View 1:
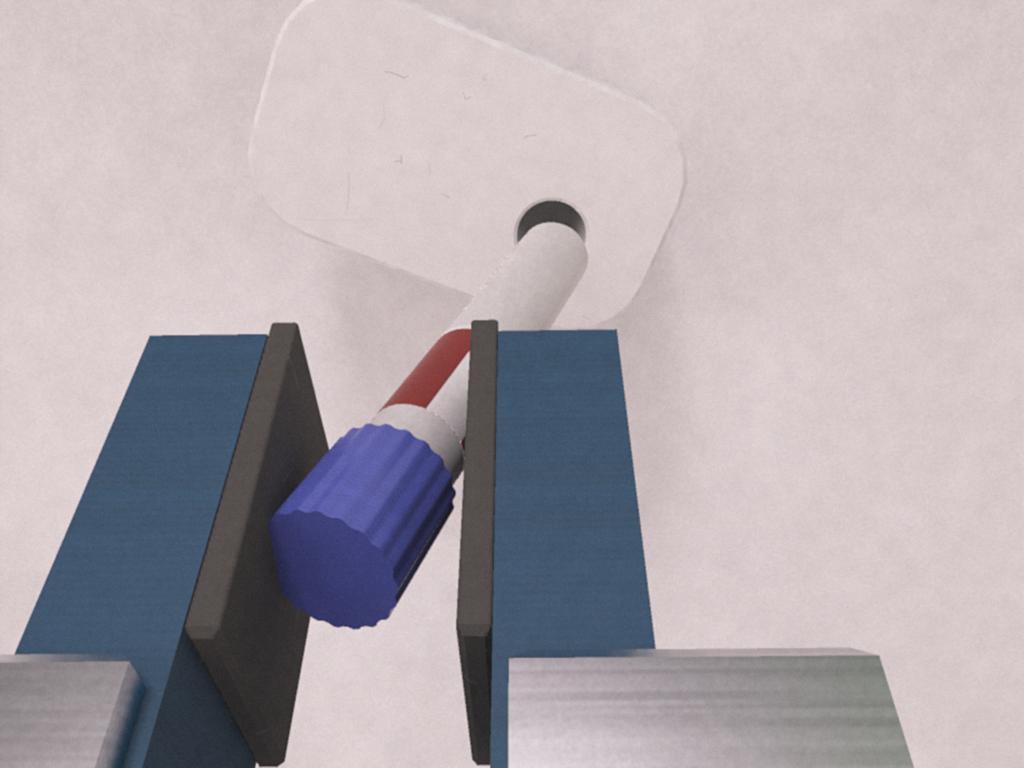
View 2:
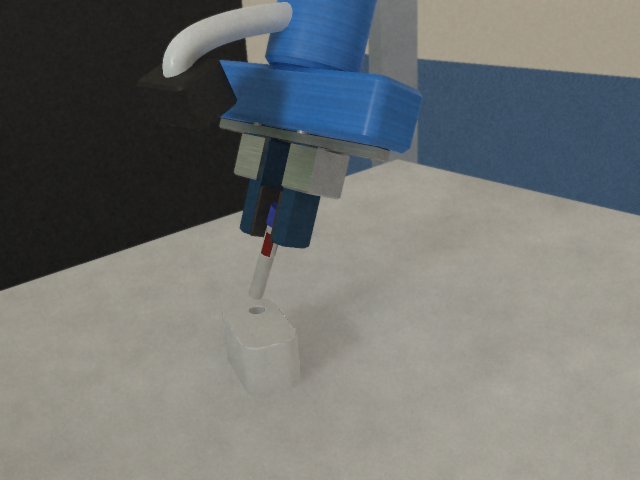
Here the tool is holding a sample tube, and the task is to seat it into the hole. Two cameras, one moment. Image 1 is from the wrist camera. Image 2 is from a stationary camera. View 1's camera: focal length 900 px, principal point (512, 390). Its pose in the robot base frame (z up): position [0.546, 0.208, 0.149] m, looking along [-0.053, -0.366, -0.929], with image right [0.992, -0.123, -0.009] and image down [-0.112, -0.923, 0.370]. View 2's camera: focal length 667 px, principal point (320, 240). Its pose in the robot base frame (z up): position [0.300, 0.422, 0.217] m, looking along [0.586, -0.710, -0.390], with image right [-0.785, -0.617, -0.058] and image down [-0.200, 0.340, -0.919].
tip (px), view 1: (555, 253)
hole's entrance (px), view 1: (551, 235)
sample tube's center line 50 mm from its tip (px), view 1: (381, 495)
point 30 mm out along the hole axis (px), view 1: (561, 298)
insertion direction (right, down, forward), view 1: [0.01, -0.37, 0.93]
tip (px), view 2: (255, 295)
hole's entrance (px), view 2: (257, 309)
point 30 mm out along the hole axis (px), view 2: (252, 262)
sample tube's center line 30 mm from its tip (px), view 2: (267, 252)
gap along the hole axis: 9 mm
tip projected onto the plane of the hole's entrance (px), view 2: (257, 309)
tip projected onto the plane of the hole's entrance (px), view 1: (553, 237)
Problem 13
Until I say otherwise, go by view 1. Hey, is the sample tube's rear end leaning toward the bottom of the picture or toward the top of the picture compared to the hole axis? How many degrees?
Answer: down, 9°
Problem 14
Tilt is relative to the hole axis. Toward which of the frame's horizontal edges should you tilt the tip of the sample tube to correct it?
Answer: Toward the bottom edge
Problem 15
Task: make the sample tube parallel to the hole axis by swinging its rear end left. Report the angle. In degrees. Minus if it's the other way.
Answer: -17
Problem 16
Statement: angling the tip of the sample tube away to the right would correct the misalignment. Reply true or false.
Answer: false
